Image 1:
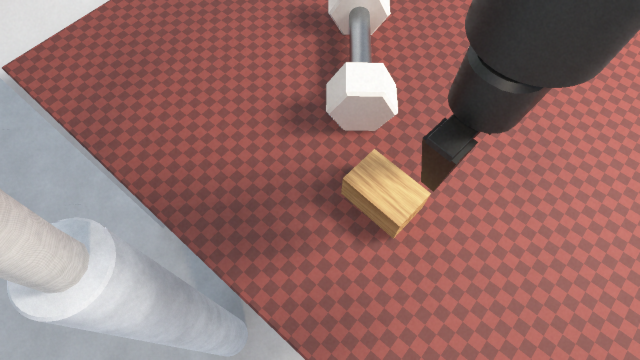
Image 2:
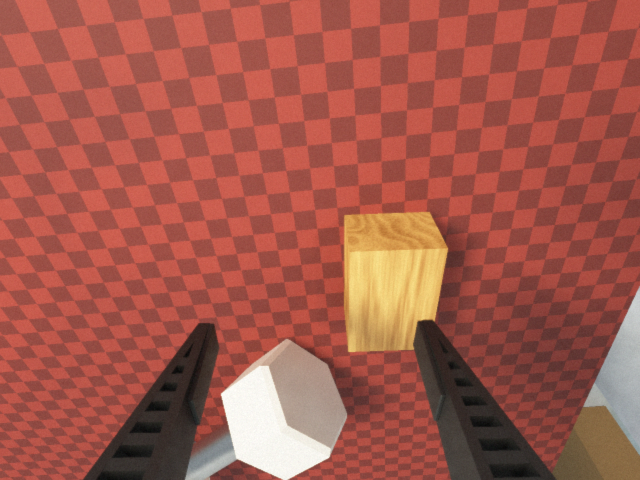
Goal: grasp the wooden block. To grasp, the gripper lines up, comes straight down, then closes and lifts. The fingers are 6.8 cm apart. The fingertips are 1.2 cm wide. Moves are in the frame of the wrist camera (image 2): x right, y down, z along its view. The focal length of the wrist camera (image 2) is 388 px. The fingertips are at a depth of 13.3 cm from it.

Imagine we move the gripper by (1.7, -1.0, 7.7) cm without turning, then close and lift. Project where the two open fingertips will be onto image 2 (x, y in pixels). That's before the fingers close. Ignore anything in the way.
(286, 282) and (411, 280)

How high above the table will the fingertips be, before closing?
1.2 cm

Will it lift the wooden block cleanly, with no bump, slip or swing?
No
